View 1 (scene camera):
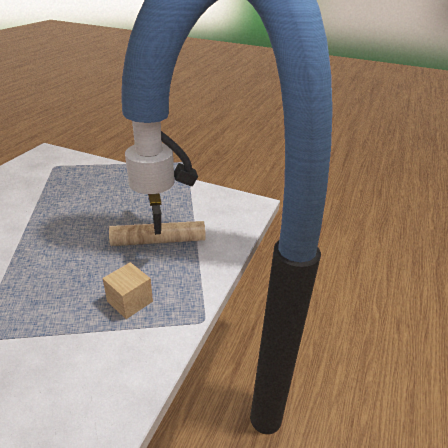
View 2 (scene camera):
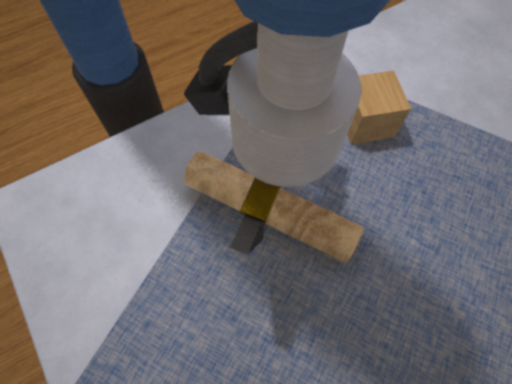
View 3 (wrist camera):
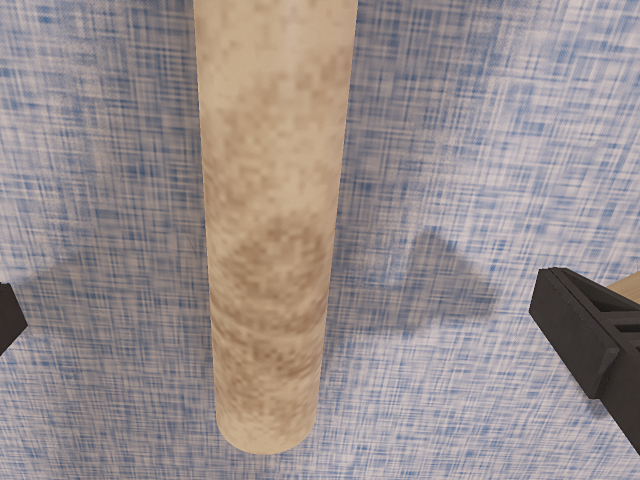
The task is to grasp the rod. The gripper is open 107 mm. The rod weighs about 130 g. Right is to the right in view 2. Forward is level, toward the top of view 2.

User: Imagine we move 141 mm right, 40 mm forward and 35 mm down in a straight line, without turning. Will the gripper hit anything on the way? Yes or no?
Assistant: Yes
